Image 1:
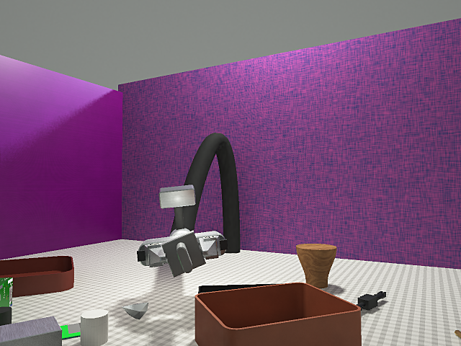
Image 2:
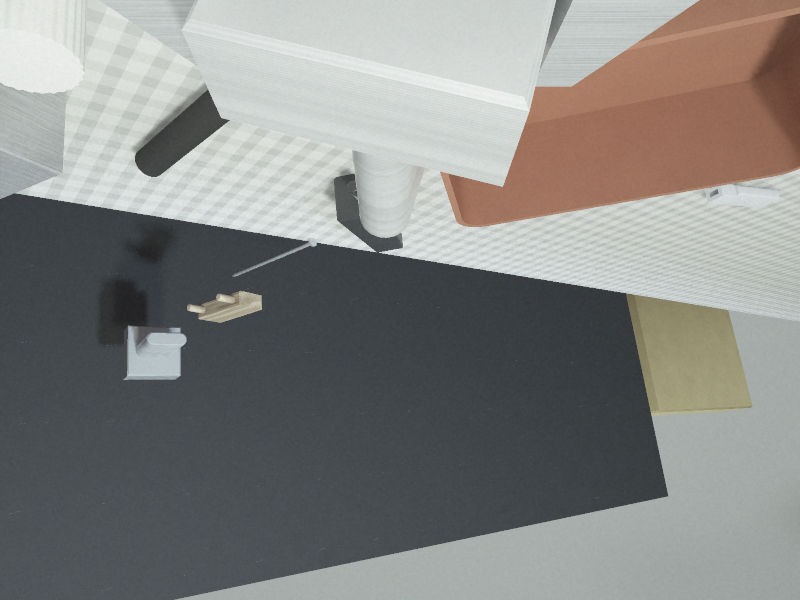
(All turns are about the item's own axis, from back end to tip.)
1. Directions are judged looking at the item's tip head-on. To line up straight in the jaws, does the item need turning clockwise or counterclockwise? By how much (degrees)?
15 deg clockwise

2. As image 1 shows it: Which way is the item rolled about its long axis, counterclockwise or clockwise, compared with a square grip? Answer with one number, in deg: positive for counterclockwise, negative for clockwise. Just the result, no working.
15
